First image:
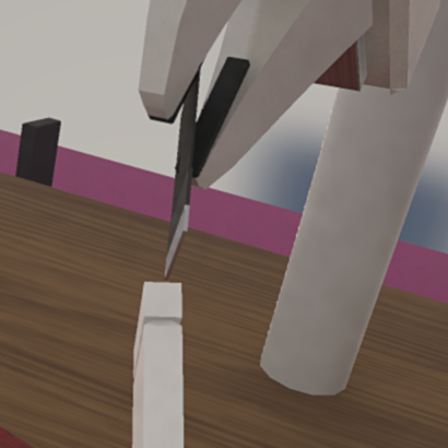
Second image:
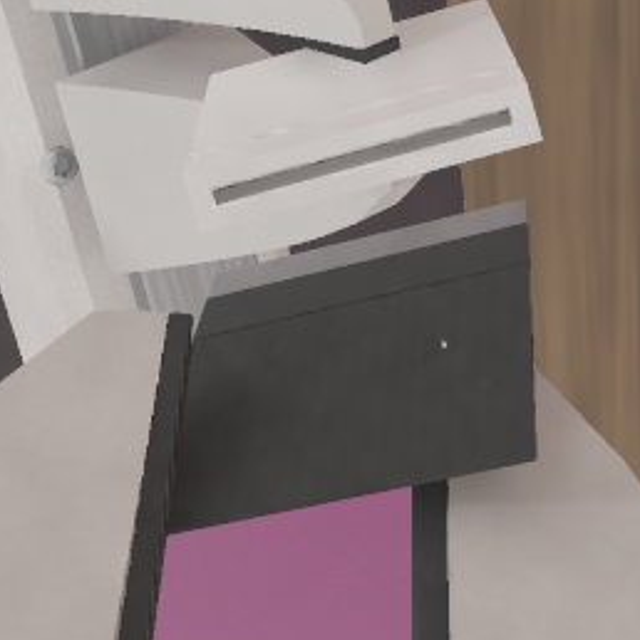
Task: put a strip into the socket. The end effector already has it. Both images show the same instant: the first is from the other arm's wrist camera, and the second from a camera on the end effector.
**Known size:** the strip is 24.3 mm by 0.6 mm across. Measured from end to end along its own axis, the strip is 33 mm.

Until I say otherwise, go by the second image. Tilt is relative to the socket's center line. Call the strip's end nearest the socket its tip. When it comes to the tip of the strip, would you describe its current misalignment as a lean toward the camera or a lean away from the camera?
Toward

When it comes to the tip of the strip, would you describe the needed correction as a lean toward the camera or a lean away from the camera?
Away

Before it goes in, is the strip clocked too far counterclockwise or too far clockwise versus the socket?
counterclockwise

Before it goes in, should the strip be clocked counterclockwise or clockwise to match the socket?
clockwise

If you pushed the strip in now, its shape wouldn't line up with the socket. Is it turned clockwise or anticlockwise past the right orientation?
It's turned anticlockwise past it.

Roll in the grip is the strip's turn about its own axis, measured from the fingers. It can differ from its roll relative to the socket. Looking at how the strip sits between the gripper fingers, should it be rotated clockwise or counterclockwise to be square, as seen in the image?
Clockwise

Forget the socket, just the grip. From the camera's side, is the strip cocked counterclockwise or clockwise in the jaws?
counterclockwise

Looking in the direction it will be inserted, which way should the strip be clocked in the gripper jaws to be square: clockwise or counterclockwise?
Clockwise

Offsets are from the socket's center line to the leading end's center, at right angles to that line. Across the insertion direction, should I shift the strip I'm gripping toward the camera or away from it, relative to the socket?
I should shift it toward the camera.

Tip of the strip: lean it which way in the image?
Left

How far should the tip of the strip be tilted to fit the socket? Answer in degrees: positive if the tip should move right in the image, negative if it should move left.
-6°

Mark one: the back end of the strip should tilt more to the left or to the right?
right
